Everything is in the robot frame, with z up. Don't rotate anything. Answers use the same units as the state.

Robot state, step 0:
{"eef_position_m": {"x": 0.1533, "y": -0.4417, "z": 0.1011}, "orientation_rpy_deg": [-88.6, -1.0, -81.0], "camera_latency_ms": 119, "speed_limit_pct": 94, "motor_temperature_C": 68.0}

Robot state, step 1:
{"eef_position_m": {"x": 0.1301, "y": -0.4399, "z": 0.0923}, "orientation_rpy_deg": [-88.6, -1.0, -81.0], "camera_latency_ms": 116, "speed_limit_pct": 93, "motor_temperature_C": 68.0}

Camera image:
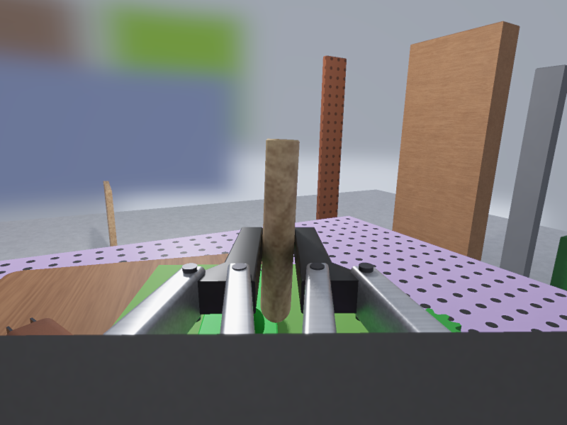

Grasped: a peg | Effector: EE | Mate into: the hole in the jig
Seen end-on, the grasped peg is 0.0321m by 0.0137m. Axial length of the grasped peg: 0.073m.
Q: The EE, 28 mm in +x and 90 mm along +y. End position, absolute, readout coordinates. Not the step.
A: {"x": 0.1581, "y": -0.3499, "z": 0.0923}
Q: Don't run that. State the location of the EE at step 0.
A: {"x": 0.1533, "y": -0.4417, "z": 0.1011}
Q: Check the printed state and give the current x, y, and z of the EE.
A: {"x": 0.1301, "y": -0.4399, "z": 0.0923}
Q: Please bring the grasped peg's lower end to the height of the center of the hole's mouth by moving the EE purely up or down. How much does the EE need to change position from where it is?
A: {"x": 0.0000, "y": 0.0000, "z": -0.0147}
